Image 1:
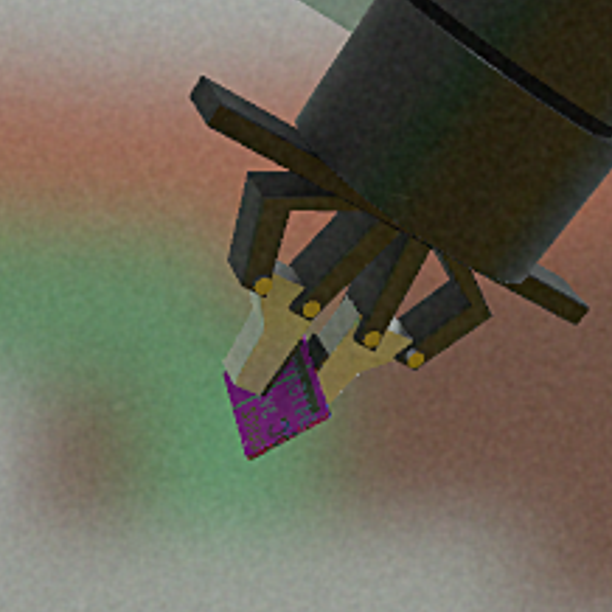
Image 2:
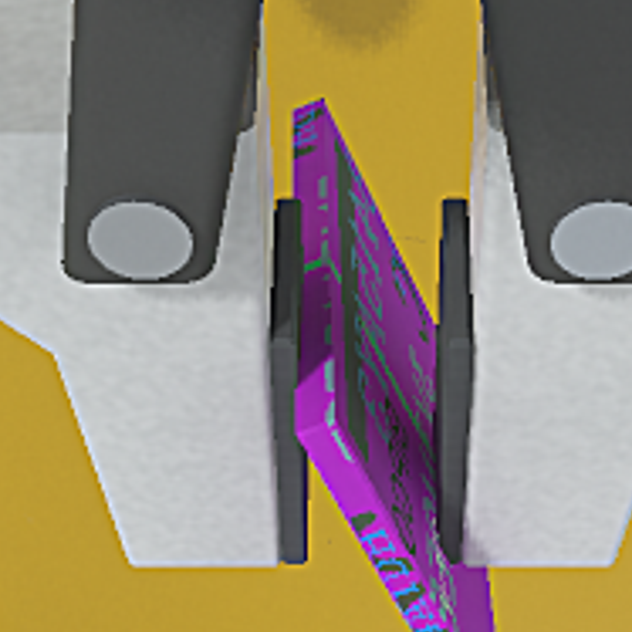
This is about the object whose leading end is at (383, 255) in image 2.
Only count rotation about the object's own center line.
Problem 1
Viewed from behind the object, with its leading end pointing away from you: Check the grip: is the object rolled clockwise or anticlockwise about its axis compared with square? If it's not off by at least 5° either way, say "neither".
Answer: anticlockwise
